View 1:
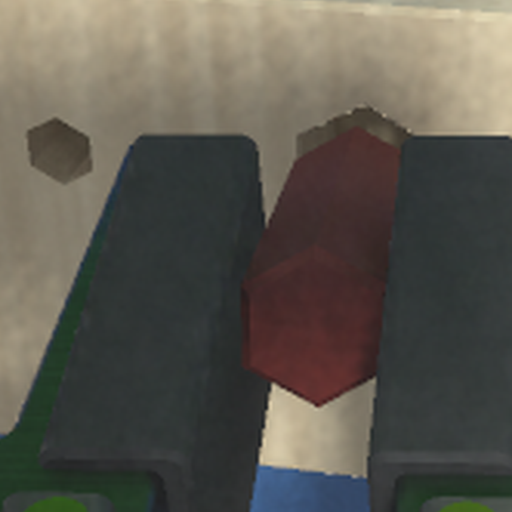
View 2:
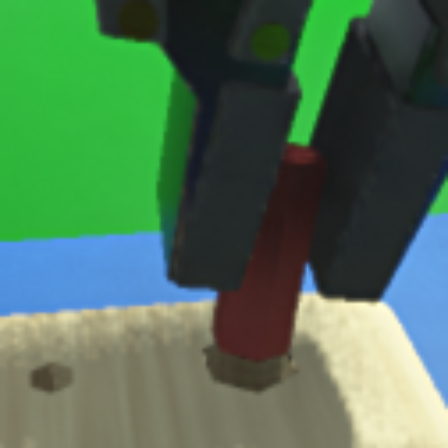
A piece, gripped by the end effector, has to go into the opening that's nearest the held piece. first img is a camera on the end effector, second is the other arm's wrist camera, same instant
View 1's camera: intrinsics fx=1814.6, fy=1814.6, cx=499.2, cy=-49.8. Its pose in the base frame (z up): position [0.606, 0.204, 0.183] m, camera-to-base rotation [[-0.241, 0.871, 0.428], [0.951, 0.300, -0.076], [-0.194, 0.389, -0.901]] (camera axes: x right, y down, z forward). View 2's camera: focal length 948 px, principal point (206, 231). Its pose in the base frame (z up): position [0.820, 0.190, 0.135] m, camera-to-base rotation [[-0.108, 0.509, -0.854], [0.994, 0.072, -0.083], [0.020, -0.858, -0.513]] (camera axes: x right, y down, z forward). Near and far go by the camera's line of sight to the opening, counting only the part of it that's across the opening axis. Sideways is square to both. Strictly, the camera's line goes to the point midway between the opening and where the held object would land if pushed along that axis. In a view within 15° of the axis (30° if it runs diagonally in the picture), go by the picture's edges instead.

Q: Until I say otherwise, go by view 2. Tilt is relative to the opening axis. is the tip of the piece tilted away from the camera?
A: no
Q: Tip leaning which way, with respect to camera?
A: Toward the camera.
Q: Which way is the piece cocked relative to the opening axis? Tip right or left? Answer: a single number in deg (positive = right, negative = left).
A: -7
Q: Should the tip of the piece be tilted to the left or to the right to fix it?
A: The tip should be tilted to the right.
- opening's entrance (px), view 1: (367, 178)
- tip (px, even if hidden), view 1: (358, 191)
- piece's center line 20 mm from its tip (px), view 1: (334, 270)
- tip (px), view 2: (248, 346)
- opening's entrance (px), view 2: (249, 360)
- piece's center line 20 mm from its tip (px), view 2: (270, 226)
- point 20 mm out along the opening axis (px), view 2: (254, 254)
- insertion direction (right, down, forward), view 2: [-0.02, 0.86, 0.51]
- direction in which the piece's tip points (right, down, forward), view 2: [-0.15, 0.94, 0.30]
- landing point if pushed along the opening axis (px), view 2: (247, 360)
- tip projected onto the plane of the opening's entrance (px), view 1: (366, 176)
